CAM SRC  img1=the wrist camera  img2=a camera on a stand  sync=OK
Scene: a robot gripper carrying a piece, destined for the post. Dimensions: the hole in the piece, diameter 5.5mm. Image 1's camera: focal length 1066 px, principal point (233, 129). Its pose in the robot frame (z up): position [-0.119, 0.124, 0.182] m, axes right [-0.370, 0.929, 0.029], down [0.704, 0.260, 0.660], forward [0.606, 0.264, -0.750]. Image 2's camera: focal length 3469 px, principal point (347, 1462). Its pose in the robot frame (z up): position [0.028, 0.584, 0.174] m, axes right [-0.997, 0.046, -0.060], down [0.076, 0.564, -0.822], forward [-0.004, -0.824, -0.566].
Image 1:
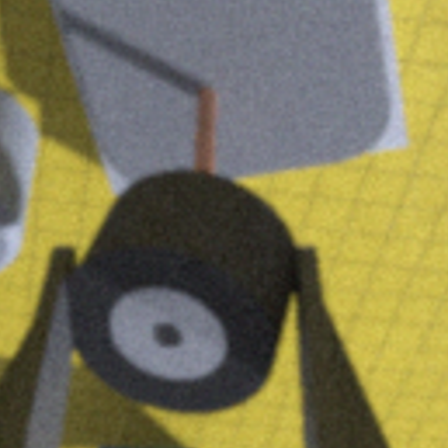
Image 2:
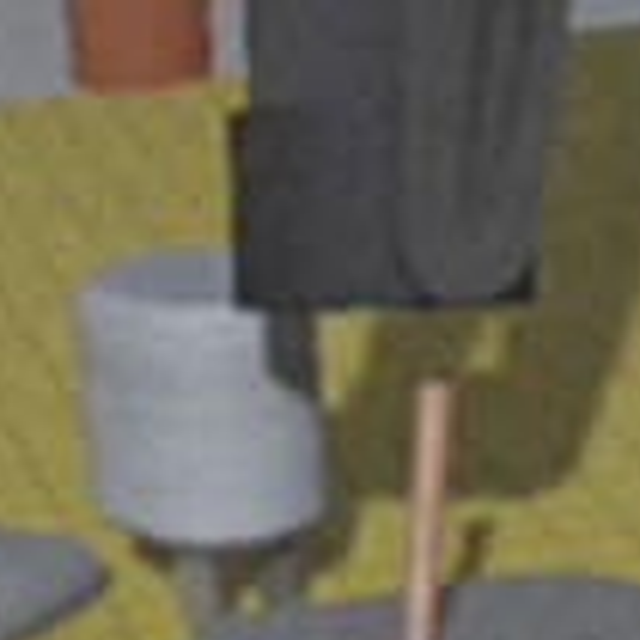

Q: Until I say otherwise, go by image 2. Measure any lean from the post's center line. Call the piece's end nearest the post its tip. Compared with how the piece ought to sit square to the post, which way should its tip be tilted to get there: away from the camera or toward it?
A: Away from the camera
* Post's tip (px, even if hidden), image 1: (203, 188)
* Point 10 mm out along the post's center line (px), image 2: (441, 295)
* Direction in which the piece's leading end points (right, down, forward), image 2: [0.03, 0.95, 0.30]

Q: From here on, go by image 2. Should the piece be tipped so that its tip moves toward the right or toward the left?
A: Its tip should move toward the left.

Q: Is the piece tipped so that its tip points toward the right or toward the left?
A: Its tip points toward the right.
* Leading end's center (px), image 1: (201, 250)
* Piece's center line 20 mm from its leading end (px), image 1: (170, 327)
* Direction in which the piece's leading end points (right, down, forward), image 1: [0.23, -0.53, 0.82]

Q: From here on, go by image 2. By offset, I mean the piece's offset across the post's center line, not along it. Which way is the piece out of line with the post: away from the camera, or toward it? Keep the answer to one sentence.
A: It is out of line toward the camera.
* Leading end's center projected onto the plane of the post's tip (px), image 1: (202, 220)
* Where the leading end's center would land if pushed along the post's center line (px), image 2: (380, 384)
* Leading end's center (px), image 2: (385, 309)
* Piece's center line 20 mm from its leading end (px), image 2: (380, 126)
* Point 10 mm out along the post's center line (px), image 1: (202, 223)
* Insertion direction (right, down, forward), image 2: [-0.06, 0.87, 0.49]

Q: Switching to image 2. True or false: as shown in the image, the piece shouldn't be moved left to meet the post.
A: True

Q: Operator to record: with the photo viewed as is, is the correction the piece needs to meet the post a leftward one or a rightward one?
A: Rightward
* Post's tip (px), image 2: (435, 382)

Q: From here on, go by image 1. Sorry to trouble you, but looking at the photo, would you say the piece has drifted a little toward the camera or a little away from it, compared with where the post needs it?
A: away

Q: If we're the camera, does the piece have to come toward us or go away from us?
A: toward us
